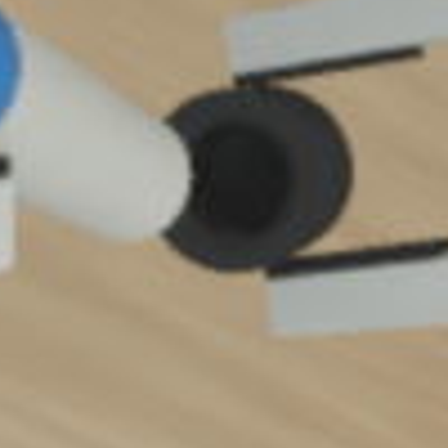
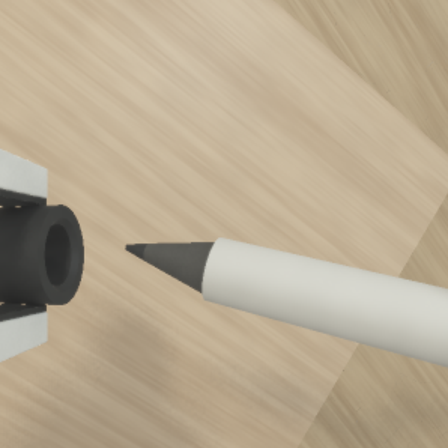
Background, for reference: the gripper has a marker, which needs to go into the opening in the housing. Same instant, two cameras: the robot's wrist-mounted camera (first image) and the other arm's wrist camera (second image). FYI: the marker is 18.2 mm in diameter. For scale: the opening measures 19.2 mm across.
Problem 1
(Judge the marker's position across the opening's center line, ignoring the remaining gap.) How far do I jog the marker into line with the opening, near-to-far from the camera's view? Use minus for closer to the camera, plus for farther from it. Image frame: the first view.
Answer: -4 mm
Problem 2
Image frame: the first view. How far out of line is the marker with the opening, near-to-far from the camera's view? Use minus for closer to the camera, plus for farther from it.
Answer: +4 mm
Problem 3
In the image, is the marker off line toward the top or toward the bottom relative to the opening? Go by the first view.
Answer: Toward the bottom
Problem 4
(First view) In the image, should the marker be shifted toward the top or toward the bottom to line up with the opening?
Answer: Toward the top
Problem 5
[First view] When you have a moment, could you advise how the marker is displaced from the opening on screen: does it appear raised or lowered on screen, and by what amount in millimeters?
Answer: Lowered, 2 mm
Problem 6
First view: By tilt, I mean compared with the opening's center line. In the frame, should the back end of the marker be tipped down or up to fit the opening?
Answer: down
